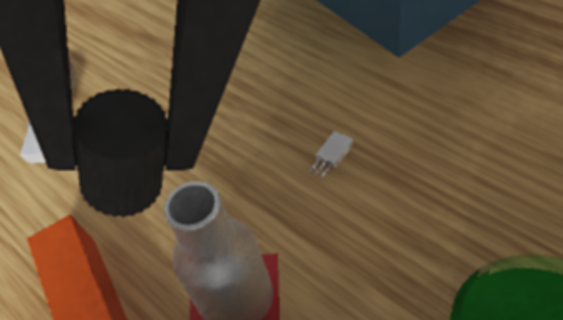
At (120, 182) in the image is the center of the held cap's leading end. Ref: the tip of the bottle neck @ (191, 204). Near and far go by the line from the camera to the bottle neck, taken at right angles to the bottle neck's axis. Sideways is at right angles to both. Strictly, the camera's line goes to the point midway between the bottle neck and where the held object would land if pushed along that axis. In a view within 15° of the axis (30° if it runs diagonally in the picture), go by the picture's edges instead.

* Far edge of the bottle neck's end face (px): (180, 184)
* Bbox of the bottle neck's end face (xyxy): [163, 180, 220, 229]
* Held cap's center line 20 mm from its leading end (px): (120, 134)
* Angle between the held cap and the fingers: 0.0°
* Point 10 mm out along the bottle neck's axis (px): (182, 185)
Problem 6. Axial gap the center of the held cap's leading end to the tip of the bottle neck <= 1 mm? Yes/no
No
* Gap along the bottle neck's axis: 22 mm
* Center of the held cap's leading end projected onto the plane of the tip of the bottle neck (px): (145, 223)
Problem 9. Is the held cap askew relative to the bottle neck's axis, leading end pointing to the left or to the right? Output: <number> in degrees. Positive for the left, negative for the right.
18.4
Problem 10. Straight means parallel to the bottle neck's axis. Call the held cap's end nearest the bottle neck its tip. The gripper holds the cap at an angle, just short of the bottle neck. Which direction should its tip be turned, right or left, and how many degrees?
Right, 18.4 degrees
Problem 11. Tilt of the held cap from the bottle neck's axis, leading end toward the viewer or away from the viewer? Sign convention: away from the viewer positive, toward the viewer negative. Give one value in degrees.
8.5
